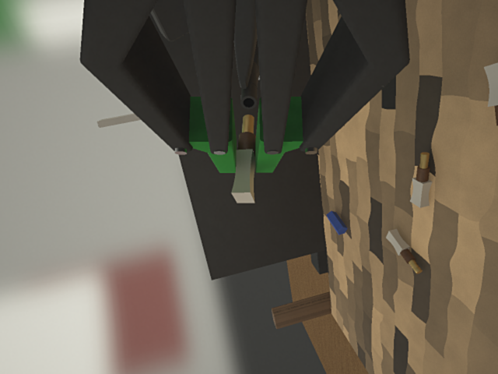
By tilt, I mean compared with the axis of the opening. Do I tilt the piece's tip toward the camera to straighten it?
No.

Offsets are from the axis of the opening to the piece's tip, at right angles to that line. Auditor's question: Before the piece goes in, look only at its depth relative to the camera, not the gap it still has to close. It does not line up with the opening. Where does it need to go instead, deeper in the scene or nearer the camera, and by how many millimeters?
Deeper in the scene, 9 mm

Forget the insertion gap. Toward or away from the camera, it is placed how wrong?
Too much toward the camera

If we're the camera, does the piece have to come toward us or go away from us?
away from us
